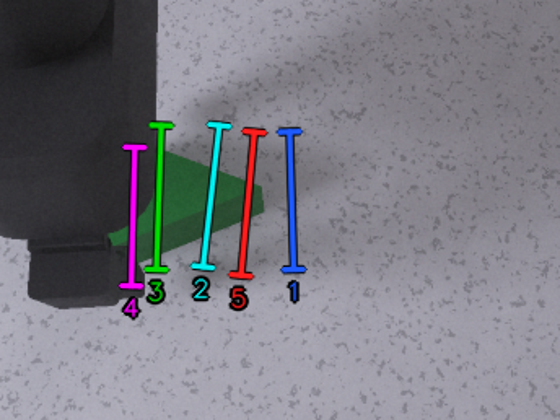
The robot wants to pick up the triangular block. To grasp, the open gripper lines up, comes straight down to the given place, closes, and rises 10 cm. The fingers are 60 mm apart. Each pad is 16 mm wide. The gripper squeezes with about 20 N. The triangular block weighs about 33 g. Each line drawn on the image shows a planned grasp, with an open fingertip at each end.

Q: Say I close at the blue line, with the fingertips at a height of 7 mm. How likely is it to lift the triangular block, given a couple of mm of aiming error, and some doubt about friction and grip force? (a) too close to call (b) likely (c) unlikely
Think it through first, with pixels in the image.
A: Open fingertips: (289, 131) and (293, 269)
Way in: clear.
Between the pads: nothing. They close 3 mm to the side of it.
Answer: c
